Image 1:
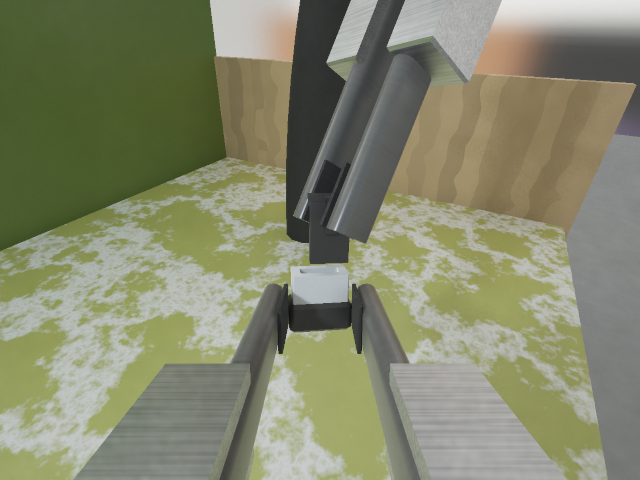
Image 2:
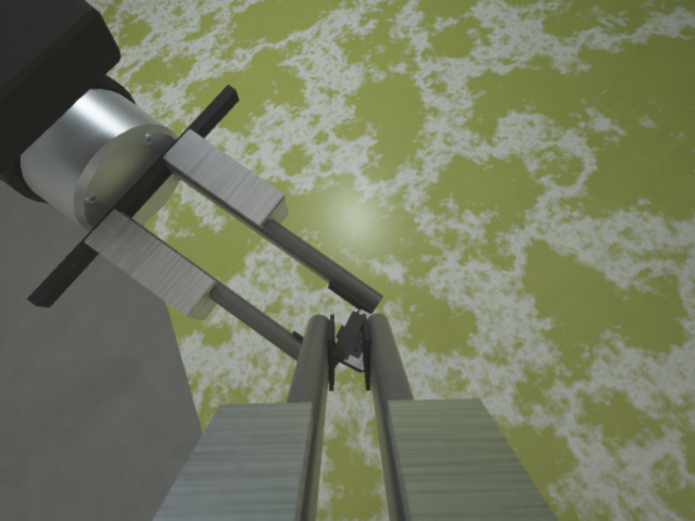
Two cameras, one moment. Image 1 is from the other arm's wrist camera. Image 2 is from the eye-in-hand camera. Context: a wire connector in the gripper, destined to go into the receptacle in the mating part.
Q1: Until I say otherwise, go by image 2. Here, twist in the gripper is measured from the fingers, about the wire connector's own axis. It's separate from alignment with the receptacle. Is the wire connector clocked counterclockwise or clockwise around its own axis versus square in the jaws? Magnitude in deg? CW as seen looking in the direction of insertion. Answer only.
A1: Clockwise, 29°
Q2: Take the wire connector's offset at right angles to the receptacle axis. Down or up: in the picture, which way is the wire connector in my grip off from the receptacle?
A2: down
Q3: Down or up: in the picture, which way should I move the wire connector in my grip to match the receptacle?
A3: up
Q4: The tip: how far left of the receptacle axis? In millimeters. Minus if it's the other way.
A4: 5
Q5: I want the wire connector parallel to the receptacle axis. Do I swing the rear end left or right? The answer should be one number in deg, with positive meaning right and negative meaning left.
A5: 3
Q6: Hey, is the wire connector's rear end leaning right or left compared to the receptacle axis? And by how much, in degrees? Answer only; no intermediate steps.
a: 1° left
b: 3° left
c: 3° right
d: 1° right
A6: b
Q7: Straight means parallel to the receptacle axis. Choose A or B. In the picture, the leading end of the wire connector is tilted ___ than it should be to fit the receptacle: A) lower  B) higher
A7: A
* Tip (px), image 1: (328, 261)
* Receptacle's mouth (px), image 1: (319, 270)
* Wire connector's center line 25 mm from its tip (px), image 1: (330, 198)
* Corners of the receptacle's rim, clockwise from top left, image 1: (299, 269), (337, 267), (339, 271), (300, 273)
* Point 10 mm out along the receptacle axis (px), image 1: (319, 246)
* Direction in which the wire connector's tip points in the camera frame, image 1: [-0.02, 0.94, 0.33]
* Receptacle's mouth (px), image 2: (361, 339)
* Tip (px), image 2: (350, 341)
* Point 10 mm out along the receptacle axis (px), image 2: (363, 338)
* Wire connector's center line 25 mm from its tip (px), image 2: (348, 335)
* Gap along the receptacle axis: 5 mm
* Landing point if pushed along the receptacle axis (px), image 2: (350, 341)
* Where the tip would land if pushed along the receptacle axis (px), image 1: (328, 273)
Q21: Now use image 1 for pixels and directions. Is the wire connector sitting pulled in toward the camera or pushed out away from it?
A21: Pulled in toward the camera, 3 mm.
